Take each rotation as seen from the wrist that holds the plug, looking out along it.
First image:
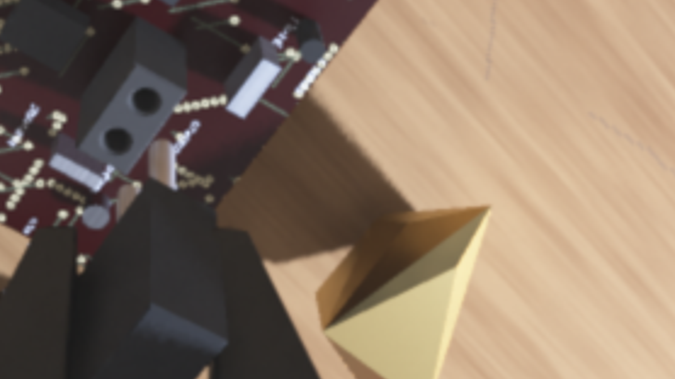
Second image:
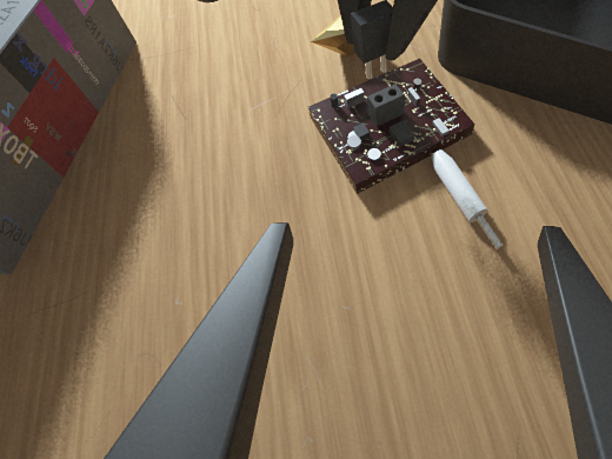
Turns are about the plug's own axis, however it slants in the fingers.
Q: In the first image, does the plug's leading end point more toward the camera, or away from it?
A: Away

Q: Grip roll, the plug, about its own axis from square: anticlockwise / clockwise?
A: Clockwise
